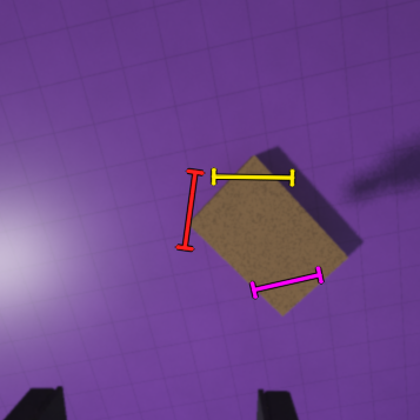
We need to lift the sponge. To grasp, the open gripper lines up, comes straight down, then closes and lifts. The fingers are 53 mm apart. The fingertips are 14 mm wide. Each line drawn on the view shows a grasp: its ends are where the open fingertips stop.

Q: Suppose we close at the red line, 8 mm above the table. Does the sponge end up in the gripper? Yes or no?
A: No
